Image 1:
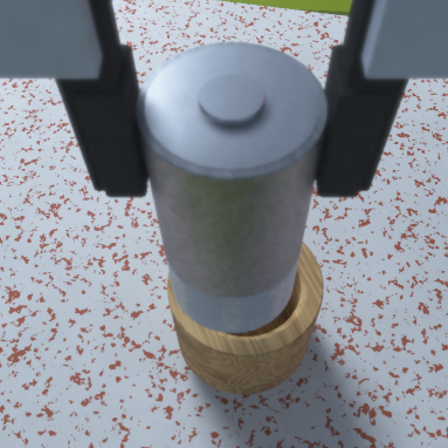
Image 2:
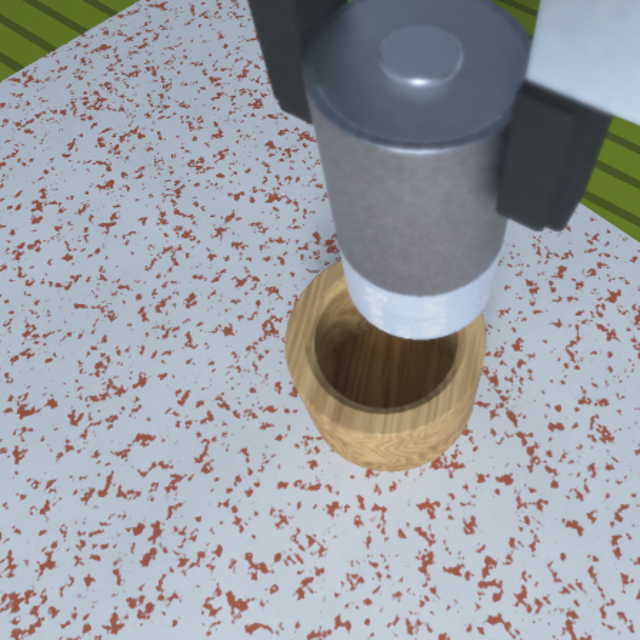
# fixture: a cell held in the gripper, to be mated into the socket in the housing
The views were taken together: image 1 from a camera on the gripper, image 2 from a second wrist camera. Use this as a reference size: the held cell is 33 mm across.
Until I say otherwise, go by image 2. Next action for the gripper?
Shift the cell 8.9 mm to the left and 5.8 mm nearer to the camera. Then guide it straight in.
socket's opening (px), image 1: x=245, y=281
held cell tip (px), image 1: x=232, y=277
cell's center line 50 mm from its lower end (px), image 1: x=231, y=147
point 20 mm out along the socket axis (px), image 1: x=246, y=247
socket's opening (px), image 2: x=385, y=334
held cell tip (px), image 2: x=420, y=271
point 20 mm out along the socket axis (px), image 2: x=381, y=297
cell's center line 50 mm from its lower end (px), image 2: x=420, y=114
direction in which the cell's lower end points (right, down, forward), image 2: [0.00, 0.50, 0.86]
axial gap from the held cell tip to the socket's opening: 20.4 mm
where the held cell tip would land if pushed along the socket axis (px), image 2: x=420, y=310
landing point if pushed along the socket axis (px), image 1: x=232, y=310

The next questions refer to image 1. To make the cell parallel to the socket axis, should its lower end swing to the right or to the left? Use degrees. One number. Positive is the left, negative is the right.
+0.2

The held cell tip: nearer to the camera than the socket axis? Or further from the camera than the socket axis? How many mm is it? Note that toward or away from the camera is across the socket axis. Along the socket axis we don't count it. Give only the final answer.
nearer, 9.9 mm

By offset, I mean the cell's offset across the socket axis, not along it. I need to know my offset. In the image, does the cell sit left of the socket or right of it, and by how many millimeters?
Left of it, 3.7 mm

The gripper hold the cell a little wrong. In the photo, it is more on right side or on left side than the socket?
Left side
